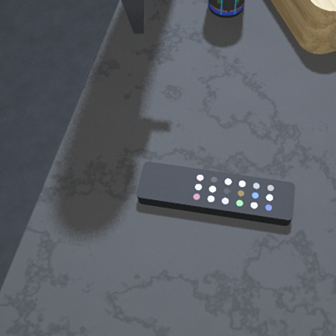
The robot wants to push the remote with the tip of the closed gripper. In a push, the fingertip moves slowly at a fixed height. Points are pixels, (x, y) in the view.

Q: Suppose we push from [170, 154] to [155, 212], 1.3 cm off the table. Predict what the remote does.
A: It slides, and turns counterclockwise by about 35° (seen from above).
